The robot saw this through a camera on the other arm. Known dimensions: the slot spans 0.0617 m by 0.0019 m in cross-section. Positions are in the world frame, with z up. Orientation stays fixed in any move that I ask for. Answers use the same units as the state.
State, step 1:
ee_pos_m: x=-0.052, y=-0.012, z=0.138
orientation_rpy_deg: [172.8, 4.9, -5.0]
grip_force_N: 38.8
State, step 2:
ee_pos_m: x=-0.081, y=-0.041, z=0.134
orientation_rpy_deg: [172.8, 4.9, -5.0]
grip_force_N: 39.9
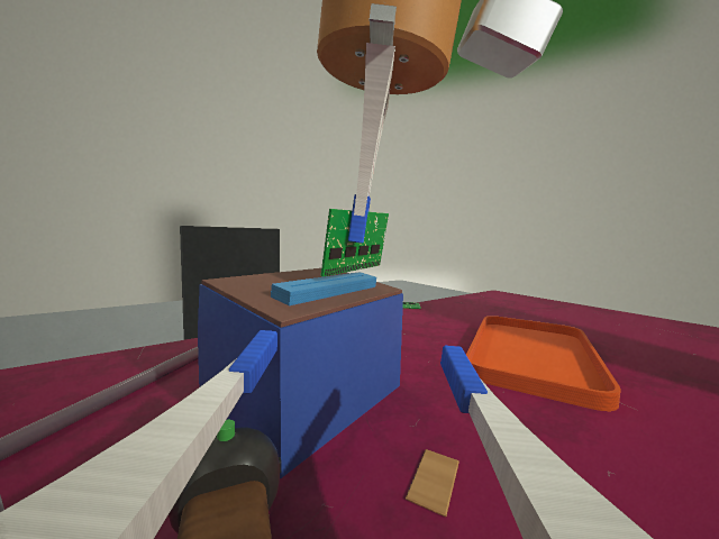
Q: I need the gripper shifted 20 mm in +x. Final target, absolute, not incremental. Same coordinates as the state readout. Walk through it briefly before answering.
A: Now at x=-0.081, y=-0.041, z=0.134
Move by x=0.020, y=0.000, z=0.000
x: -0.081 + 0.020 = -0.061
y: -0.041 + 0.000 = -0.041
z: 0.134 + 0.000 = 0.134
So: x=-0.061, y=-0.041, z=0.134

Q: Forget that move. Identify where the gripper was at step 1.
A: x=-0.052, y=-0.012, z=0.138

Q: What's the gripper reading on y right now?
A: -0.041

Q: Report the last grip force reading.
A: 39.9 N
